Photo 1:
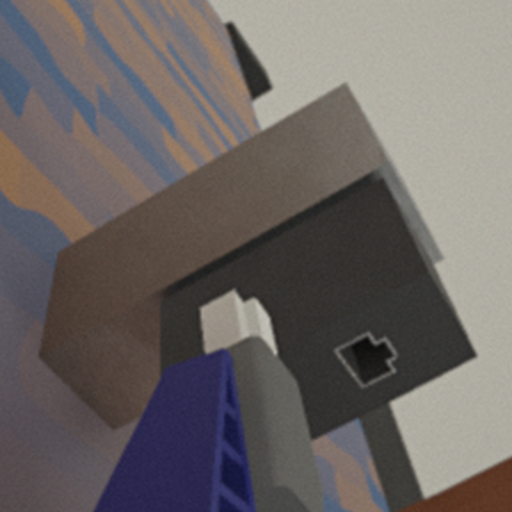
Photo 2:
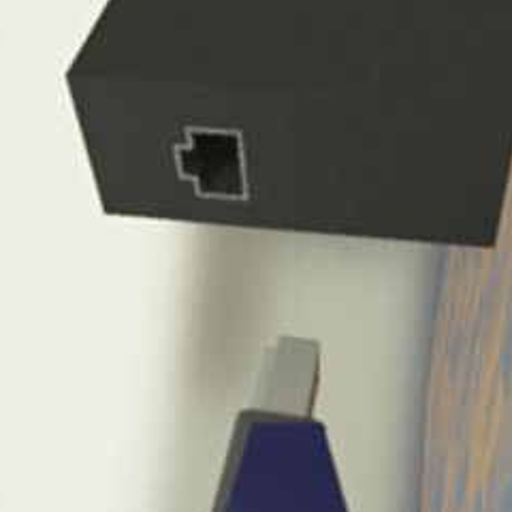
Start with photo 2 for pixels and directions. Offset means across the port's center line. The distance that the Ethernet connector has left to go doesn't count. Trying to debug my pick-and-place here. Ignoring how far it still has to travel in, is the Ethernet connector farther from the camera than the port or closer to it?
Farther
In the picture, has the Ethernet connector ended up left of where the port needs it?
No
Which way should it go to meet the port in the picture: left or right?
Left
